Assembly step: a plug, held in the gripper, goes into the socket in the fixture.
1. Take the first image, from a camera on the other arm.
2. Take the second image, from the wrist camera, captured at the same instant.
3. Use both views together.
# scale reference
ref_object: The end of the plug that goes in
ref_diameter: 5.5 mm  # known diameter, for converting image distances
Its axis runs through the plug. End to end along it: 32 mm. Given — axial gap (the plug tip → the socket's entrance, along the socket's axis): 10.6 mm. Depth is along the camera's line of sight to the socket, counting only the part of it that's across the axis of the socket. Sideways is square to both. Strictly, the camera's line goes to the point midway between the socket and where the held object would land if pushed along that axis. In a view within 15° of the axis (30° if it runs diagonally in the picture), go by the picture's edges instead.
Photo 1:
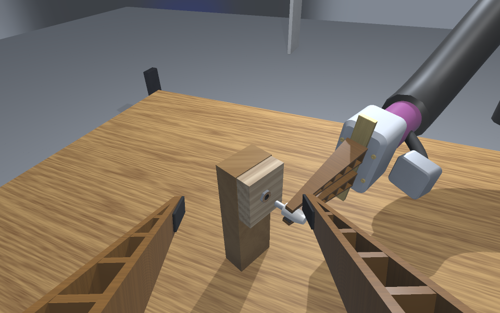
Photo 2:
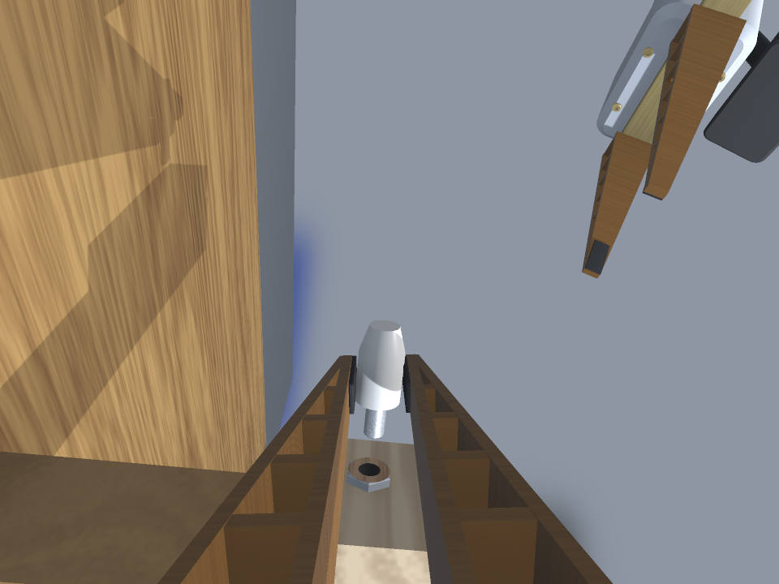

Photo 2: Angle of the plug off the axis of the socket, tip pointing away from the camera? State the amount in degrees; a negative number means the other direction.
+3.4
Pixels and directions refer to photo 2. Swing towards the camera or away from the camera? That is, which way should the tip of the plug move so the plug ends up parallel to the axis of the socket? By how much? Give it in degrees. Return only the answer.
3.4° towards
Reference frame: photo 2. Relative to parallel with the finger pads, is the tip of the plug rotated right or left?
left
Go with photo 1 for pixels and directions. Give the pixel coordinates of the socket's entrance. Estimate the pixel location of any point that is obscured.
[266, 197]
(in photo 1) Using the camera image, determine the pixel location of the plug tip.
[275, 202]
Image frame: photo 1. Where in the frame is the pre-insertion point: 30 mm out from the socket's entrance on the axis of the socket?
[292, 213]
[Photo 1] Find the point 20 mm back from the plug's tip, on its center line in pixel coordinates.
[293, 213]
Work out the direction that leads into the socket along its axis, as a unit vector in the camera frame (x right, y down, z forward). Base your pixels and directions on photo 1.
[-0.71, -0.40, 0.58]
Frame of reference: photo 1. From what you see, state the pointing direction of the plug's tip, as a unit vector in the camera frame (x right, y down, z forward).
[-0.75, -0.39, 0.54]
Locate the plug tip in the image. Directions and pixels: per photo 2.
[373, 435]
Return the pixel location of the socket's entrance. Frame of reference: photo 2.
[369, 469]
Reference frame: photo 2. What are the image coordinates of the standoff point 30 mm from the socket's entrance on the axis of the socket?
[381, 368]
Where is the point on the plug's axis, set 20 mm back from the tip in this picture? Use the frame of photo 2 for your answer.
[380, 367]
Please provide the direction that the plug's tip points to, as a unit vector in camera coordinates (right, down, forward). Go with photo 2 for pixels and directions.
[-0.10, 0.95, 0.28]
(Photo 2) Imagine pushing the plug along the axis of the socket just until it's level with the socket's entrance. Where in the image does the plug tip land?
[369, 469]
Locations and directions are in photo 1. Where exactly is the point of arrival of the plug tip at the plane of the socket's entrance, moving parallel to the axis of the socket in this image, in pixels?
[266, 197]
